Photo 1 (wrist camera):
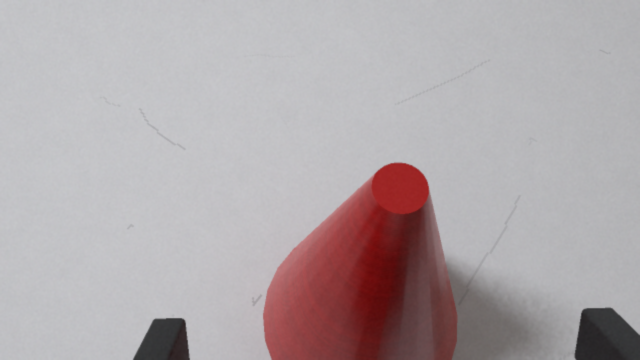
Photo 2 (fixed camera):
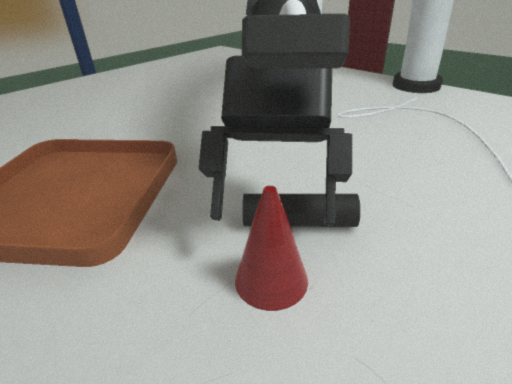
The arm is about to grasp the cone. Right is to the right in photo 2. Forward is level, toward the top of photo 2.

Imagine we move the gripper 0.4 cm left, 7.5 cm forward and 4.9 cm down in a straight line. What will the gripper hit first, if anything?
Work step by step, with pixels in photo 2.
Path of the gripper's tip: (271, 222) to (265, 214)
Height above the table: 4.8 cm to -0.1 cm
After 4.6 cm, a finger hits the plastic rod at (314, 209).
Answer: The plastic rod
